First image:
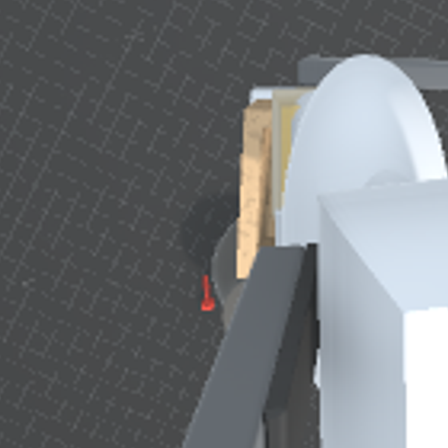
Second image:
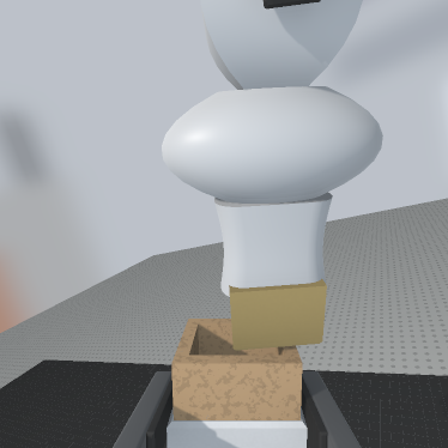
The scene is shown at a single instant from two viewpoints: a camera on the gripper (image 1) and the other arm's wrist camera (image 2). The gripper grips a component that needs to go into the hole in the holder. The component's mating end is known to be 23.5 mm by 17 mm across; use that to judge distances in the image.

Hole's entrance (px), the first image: (305, 193)
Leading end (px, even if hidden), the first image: (314, 145)
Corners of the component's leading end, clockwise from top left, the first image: (272, 92), (352, 86), (354, 198), (273, 207)
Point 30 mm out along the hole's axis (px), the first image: (289, 239)
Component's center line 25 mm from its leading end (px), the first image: (336, 181)
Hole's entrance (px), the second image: (237, 337)
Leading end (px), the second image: (272, 326)
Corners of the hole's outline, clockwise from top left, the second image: (198, 323), (275, 323), (285, 355), (188, 355)
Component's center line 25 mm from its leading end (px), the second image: (272, 248)
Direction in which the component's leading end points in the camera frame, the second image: [0.05, 0.92, 0.38]
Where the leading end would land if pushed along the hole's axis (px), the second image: (272, 340)
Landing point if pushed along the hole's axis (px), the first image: (315, 141)
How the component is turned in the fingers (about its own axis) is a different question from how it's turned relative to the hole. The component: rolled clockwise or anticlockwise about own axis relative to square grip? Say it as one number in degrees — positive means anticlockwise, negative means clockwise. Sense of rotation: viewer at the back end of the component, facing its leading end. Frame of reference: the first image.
0
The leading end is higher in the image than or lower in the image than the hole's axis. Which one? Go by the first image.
Higher
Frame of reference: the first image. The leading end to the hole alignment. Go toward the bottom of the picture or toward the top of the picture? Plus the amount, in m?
0.010 m down
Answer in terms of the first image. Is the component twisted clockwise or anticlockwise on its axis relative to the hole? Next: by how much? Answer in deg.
3 deg anticlockwise
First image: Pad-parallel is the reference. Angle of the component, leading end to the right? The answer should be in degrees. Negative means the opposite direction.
-15
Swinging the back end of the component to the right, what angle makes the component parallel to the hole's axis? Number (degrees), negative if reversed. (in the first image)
-13
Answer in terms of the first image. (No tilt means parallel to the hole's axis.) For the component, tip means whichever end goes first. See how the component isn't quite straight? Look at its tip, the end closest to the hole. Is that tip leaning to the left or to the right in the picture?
Left
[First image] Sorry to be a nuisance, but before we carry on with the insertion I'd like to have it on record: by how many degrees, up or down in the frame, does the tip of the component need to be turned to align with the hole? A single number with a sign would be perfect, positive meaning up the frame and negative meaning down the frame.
-3°
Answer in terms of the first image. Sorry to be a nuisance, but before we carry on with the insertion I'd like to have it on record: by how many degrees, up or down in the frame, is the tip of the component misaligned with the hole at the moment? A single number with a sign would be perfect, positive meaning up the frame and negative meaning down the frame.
+3°
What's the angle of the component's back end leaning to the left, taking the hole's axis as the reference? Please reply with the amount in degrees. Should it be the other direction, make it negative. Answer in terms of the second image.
2
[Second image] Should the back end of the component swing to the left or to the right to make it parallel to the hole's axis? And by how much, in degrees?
2 deg right
